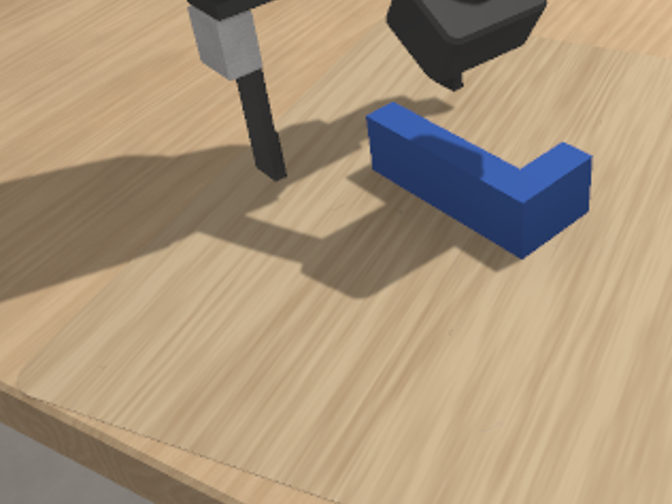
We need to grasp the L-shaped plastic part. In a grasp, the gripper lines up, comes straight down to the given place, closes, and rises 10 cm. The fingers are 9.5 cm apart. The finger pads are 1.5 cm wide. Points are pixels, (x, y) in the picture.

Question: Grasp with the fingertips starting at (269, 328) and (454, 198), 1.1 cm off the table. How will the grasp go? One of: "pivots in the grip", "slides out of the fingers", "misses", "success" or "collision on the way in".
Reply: collision on the way in
